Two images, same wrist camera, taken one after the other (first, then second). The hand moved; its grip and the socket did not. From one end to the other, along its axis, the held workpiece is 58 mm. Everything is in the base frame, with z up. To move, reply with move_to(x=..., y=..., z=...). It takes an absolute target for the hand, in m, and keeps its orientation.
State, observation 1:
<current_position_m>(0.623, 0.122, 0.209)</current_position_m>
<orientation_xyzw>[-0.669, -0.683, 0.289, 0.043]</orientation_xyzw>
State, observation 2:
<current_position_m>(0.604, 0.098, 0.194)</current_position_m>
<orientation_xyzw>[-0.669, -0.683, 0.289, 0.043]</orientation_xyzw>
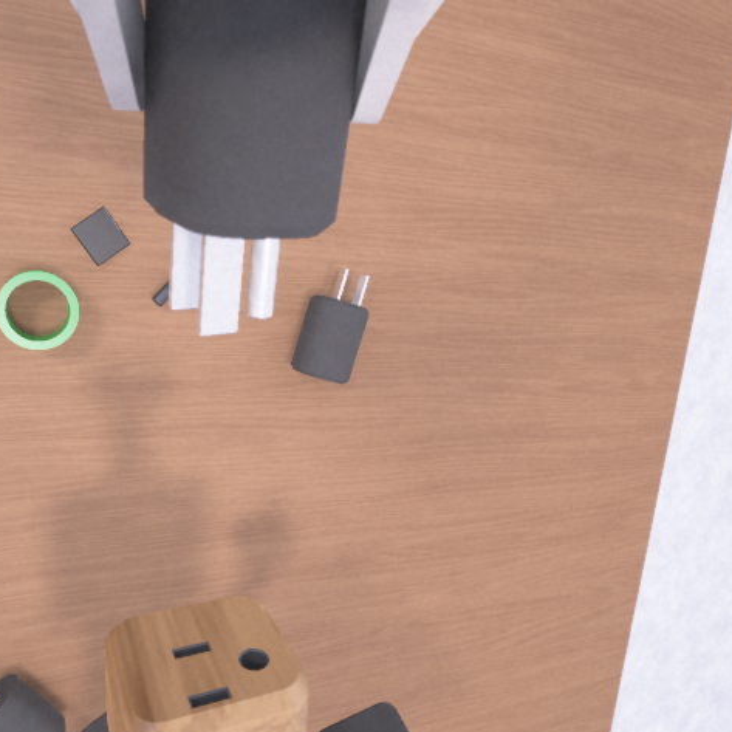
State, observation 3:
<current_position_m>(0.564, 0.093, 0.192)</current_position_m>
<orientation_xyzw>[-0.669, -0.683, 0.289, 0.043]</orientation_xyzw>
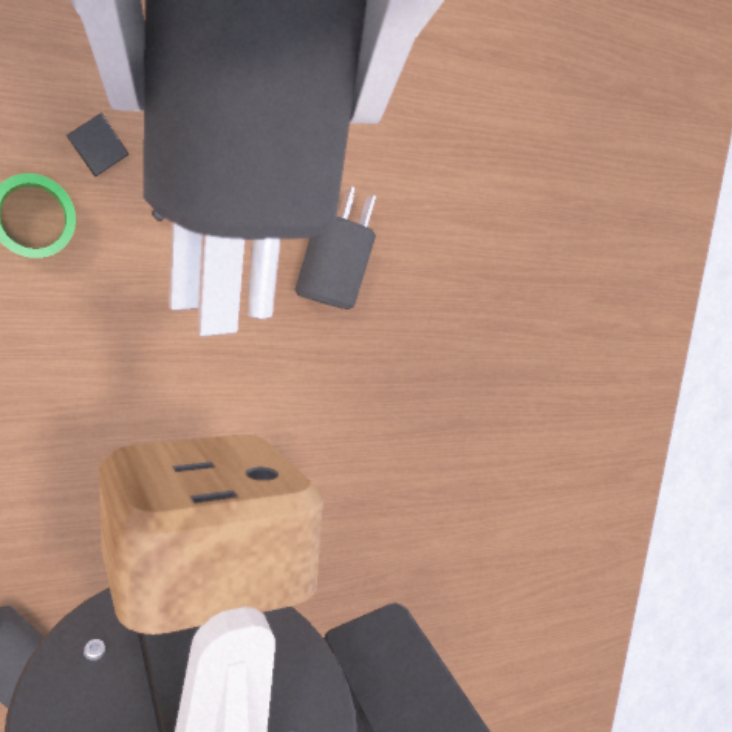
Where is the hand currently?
(0.564, 0.093, 0.192)

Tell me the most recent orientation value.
[-0.669, -0.683, 0.289, 0.043]

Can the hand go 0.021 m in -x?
move_to(x=0.543, y=0.093, z=0.192)

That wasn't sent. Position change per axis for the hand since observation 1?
(-0.059, -0.029, -0.017)
